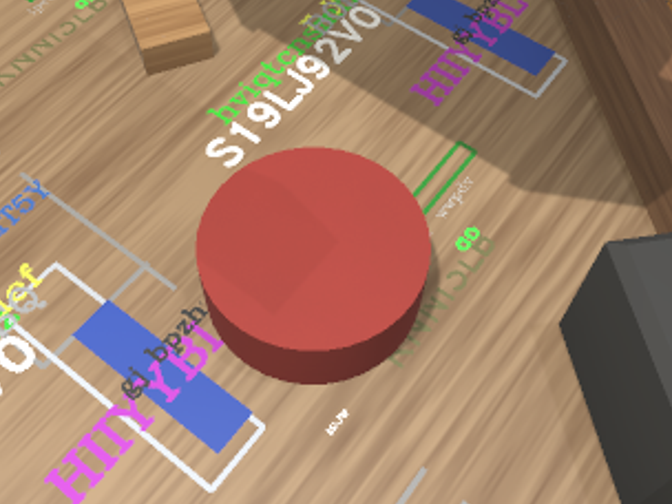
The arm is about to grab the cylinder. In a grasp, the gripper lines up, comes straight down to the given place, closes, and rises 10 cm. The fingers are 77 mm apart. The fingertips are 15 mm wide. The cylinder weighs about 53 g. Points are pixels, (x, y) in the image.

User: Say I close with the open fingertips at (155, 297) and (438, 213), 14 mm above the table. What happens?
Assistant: It's held firmly, and lifts cleanly.
